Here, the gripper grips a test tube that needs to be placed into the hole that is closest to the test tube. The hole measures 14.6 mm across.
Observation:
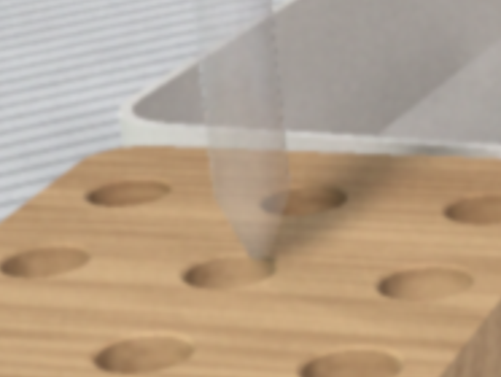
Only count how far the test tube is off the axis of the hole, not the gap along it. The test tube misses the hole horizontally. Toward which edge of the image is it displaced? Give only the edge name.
right
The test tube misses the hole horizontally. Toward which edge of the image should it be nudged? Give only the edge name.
left
